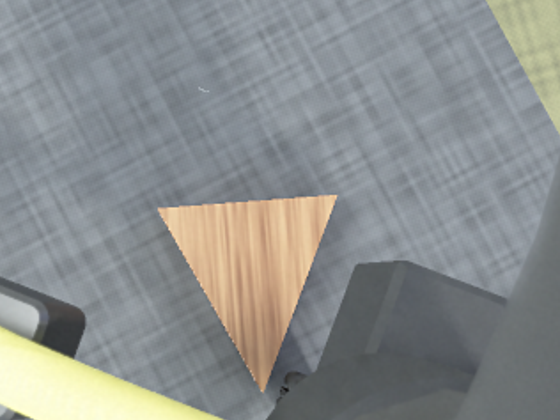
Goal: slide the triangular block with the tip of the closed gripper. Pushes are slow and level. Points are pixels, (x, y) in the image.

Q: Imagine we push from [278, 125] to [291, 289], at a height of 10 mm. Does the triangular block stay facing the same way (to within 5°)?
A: No.
